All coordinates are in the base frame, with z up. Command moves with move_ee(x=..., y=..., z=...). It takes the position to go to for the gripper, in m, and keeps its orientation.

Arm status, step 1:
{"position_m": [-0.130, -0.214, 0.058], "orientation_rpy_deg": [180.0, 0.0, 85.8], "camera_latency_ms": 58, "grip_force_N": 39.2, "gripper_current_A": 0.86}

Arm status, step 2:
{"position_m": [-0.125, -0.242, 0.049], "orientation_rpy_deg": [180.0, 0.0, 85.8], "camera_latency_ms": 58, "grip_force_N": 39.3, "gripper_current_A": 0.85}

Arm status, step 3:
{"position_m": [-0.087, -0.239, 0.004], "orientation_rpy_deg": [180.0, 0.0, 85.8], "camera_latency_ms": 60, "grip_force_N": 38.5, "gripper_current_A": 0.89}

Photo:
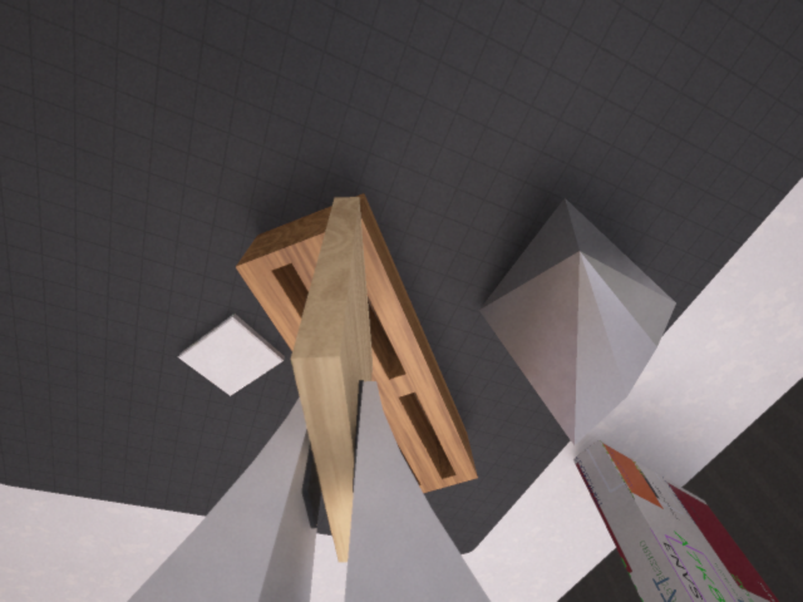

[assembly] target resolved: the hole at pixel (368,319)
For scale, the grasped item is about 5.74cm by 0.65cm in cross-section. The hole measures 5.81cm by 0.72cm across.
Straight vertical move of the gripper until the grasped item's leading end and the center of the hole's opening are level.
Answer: move_ee(x=-0.087, y=-0.239, z=-0.007)
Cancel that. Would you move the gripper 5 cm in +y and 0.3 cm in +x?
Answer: move_ee(x=-0.084, y=-0.189, z=0.004)
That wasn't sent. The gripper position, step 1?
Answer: [-0.130, -0.214, 0.058]
